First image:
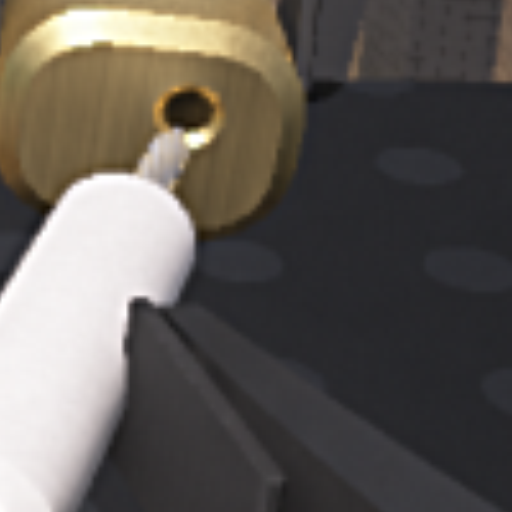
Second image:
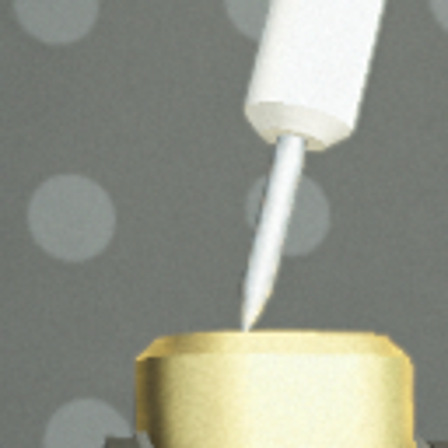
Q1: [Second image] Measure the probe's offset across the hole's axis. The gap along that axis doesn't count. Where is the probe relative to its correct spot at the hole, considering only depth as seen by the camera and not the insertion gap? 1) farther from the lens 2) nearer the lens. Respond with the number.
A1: 1
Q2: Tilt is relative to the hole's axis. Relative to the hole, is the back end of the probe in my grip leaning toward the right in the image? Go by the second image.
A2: Yes
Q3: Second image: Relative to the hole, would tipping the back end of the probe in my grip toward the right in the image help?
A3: No
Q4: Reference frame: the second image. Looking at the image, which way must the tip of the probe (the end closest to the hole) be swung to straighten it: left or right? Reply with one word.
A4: right
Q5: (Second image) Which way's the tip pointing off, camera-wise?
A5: Toward the camera.
